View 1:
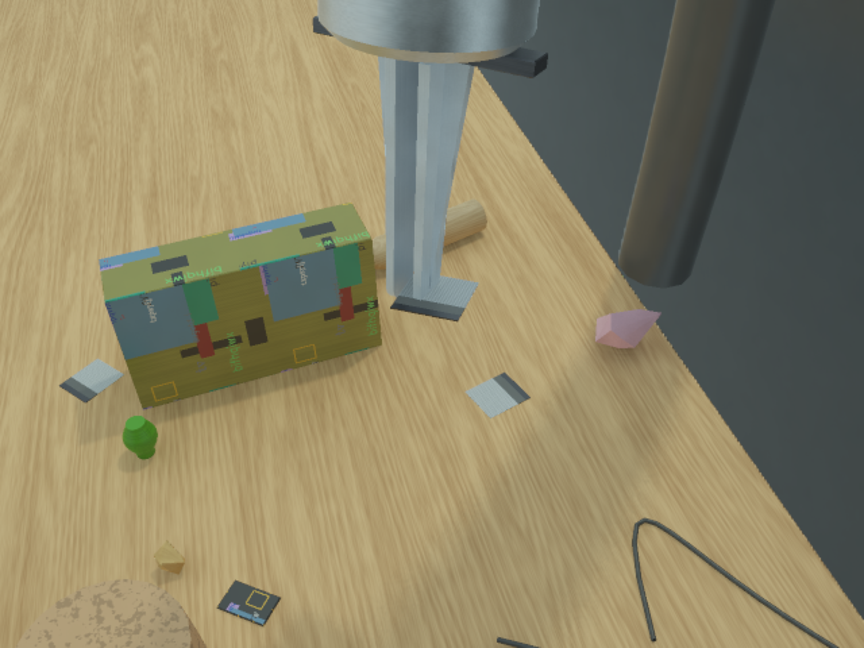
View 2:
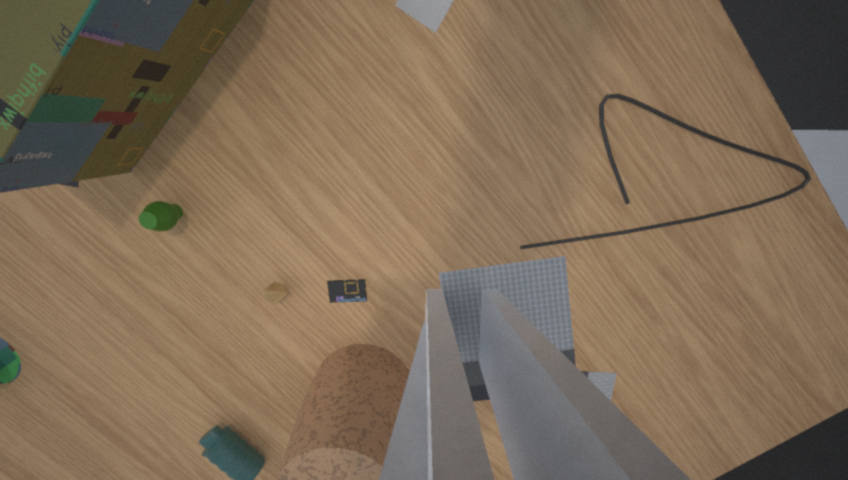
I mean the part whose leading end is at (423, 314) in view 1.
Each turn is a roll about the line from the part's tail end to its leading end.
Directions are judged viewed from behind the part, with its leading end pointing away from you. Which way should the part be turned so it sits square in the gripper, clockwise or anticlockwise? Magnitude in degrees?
anticlockwise, 2 degrees
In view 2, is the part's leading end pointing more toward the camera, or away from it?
away
